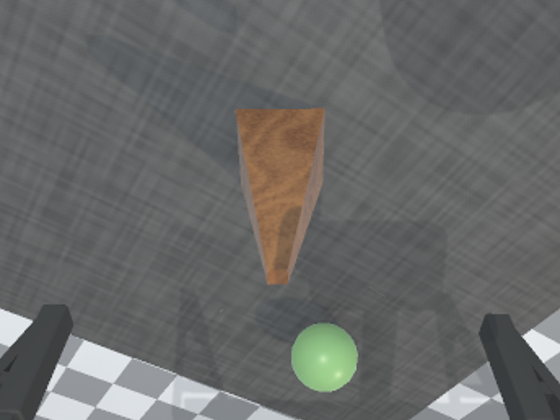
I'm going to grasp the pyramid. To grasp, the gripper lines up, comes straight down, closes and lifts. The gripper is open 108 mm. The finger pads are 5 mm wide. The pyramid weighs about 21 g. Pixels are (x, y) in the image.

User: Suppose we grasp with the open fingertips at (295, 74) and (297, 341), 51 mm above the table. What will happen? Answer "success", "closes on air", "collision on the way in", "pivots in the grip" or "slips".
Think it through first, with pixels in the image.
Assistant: Way in: clear.
The fingers overlap it by 24 mm from their tips.
Width at the pads: 14 mm
Once gripped, the pads press on it about 10° from head-on.
Weight: about 21 g
Center of mass: (280, 178), 5 mm horizontally from the middle of where it's gripped
The pads can hold that.
Answer: success
